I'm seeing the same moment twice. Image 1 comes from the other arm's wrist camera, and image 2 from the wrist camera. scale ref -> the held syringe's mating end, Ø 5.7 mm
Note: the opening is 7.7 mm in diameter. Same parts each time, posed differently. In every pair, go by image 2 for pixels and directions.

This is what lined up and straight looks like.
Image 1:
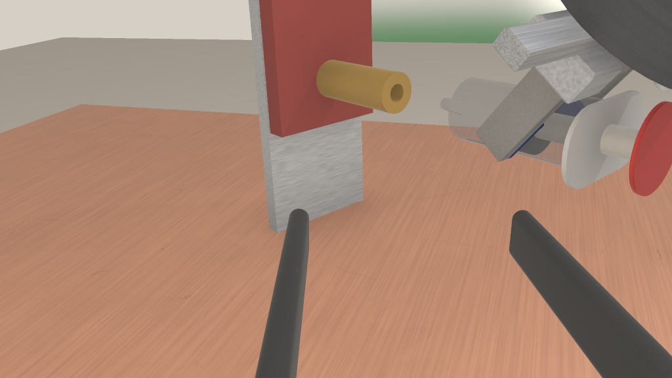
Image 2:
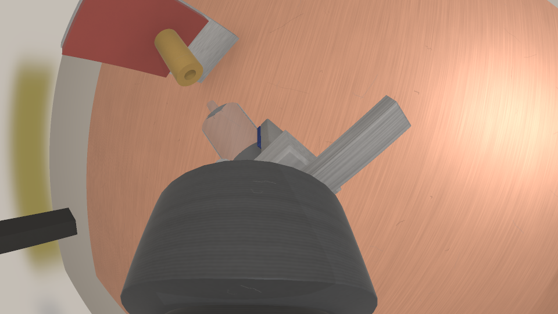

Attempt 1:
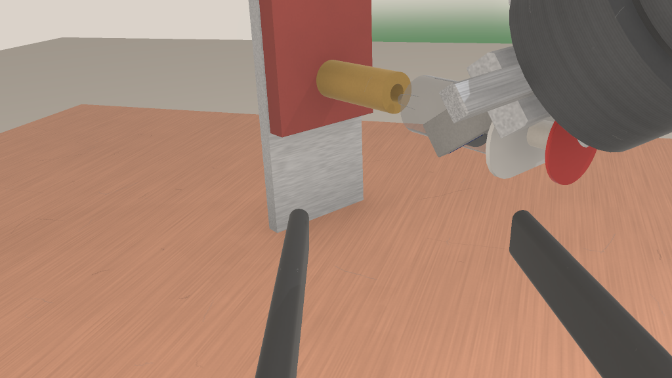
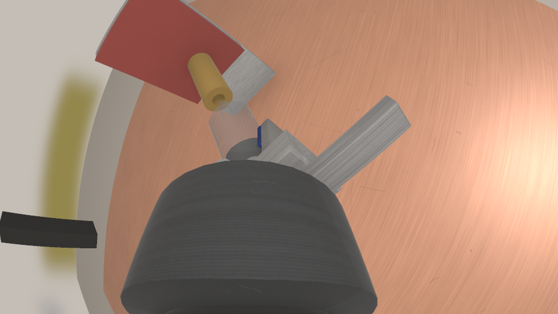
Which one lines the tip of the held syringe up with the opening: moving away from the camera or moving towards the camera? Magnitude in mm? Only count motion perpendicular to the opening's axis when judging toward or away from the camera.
2 mm towards

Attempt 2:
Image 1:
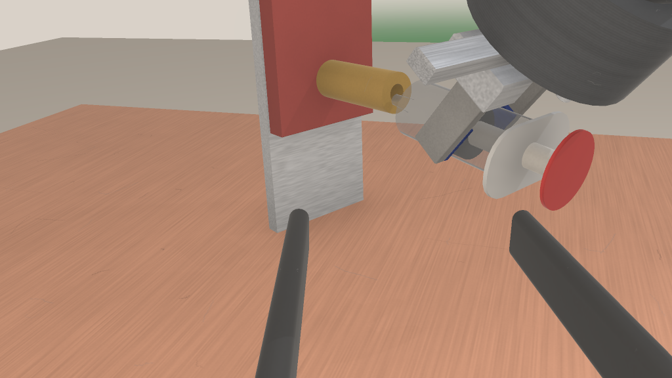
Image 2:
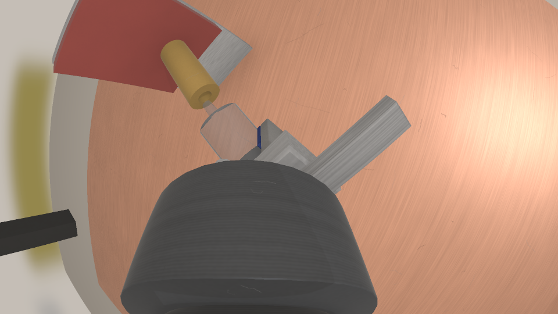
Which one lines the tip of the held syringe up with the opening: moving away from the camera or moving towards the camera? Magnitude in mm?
3 mm towards

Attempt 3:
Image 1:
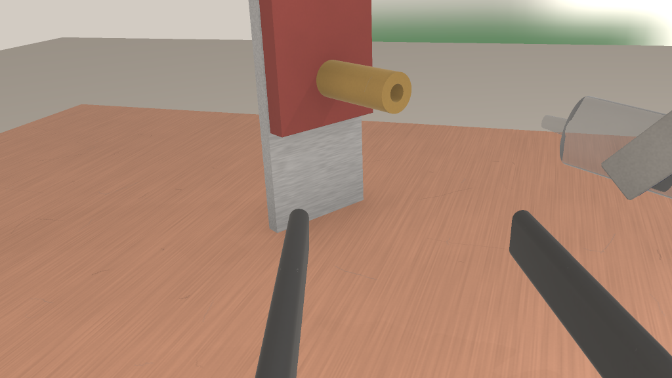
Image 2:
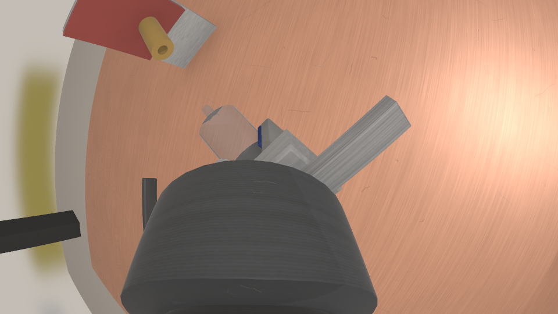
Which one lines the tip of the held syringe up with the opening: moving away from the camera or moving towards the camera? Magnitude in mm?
2 mm away

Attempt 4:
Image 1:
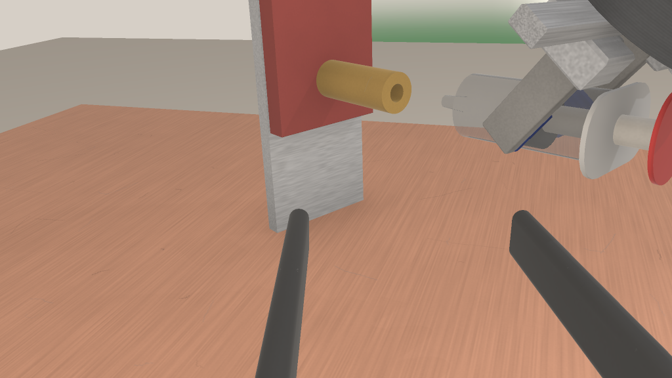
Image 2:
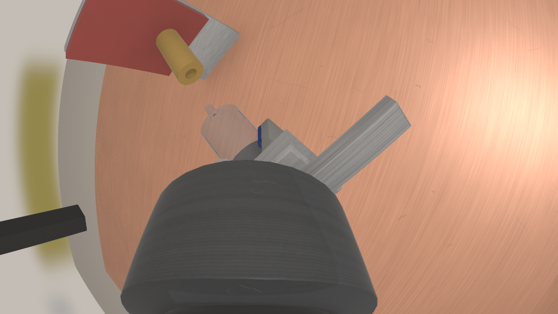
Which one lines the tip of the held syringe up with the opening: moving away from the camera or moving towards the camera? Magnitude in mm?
0 mm

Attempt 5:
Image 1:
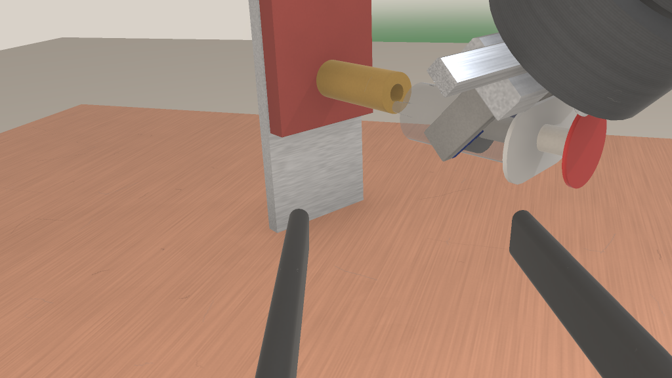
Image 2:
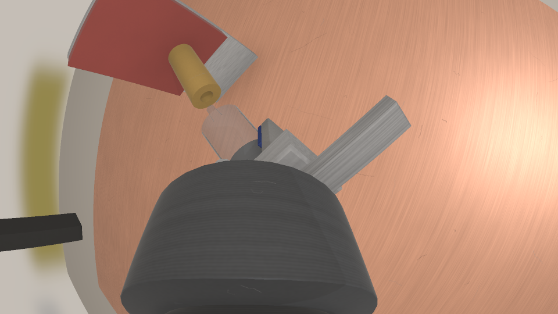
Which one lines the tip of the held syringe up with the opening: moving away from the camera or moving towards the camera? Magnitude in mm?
6 mm towards
